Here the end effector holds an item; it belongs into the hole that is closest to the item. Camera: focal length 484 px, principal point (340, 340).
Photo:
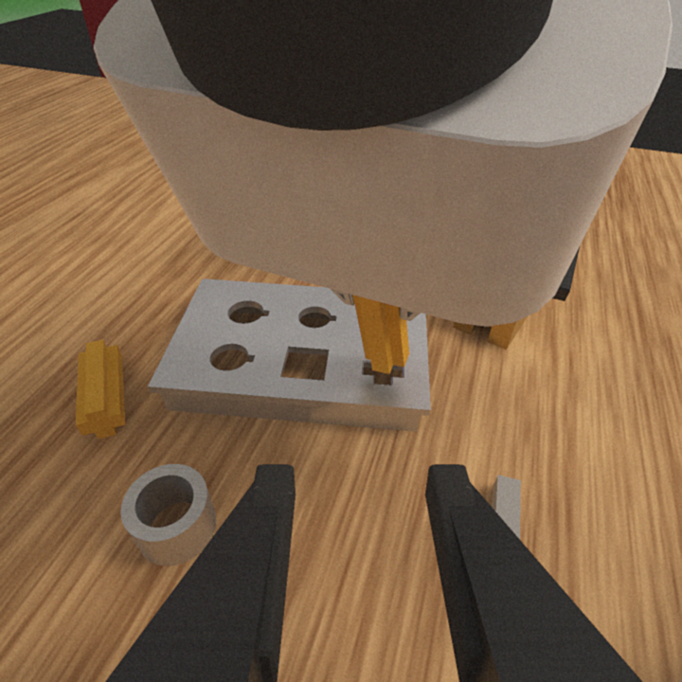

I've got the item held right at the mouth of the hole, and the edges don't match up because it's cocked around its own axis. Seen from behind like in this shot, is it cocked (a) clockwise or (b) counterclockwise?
a
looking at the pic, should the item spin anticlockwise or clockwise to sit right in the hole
anticlockwise
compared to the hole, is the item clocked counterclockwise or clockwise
clockwise
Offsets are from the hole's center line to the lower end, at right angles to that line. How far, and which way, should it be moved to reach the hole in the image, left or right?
1.3 mm left
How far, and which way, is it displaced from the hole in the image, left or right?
1.3 mm right
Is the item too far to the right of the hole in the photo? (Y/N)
Y
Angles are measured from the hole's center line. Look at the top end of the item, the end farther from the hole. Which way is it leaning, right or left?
Left
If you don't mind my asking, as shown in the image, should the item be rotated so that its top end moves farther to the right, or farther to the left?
Its top end should move 9° farther to the right.
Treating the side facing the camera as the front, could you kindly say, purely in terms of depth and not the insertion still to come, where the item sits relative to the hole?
In front of it
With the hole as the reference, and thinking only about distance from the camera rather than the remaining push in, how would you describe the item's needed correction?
Further from the camera
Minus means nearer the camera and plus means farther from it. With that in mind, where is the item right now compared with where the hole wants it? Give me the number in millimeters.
-2.5 mm
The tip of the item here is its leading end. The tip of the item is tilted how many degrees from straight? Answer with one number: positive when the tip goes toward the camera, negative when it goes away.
-7°
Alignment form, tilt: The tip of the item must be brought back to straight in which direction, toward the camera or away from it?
The tip must be brought back 7° toward the camera.
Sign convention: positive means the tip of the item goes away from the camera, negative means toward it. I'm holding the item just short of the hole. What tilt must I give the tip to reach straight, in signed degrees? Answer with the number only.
-7
